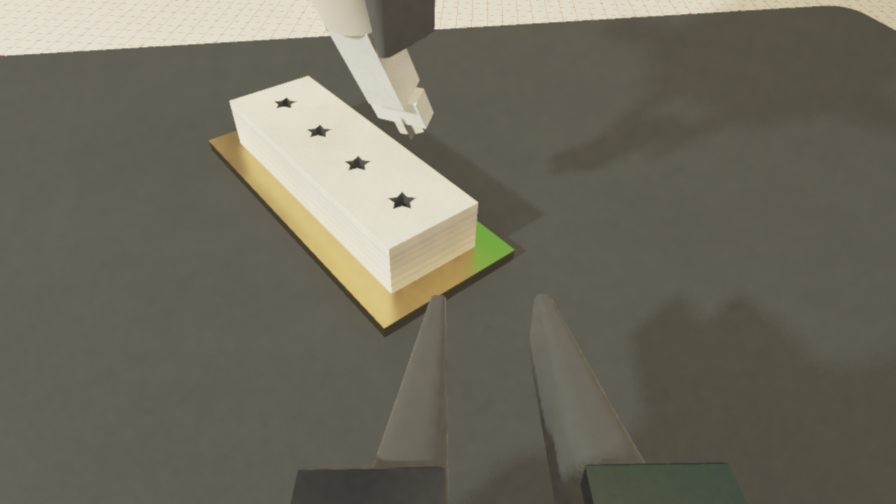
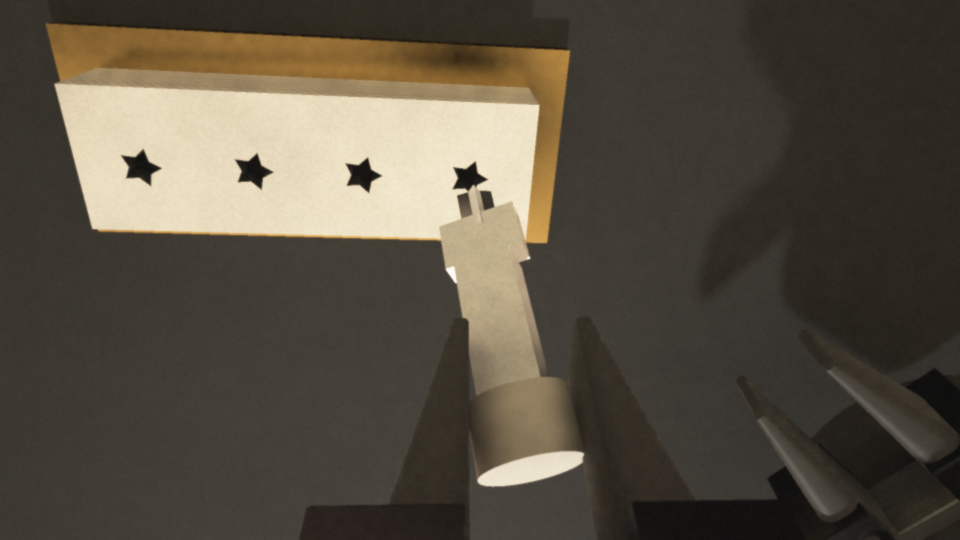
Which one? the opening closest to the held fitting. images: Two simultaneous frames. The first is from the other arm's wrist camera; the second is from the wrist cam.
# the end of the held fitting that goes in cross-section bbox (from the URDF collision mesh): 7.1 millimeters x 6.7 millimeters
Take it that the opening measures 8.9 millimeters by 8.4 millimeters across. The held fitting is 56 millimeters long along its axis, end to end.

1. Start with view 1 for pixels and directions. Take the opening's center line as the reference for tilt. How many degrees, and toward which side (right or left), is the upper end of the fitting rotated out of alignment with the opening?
16° to the left
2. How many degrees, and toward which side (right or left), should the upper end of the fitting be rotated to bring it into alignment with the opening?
16° to the right
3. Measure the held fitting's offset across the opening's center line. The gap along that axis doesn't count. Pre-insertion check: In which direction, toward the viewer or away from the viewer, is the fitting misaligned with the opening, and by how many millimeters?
Away from the viewer, 3 mm
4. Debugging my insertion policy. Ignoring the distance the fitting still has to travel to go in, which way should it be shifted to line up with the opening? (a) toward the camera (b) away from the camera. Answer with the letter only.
a
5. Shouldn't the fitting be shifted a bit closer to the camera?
Yes
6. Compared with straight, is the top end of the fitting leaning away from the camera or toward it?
Toward
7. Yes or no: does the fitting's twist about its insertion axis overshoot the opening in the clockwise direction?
No
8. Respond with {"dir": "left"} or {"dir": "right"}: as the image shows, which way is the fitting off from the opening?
{"dir": "right"}
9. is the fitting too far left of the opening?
no
